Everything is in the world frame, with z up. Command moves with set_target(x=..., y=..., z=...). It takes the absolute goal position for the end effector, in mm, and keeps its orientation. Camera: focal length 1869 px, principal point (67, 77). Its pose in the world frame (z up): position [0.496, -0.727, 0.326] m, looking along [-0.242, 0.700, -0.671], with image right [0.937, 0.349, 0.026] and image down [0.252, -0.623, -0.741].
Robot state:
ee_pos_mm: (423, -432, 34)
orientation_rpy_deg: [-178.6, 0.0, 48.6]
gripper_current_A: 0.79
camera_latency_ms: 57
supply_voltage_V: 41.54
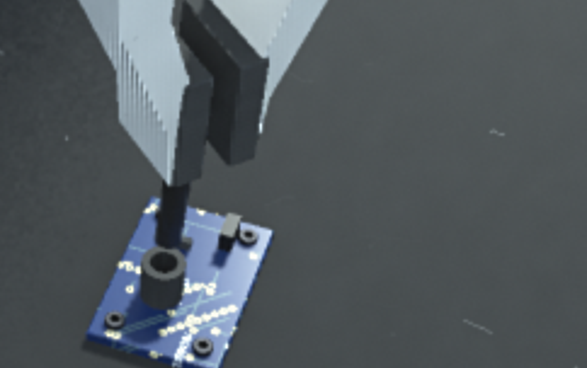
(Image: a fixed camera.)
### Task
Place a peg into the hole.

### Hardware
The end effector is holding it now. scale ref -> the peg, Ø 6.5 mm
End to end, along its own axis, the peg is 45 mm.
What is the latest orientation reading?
[-178.6, 0.0, 48.6]
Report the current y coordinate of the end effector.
-432 mm
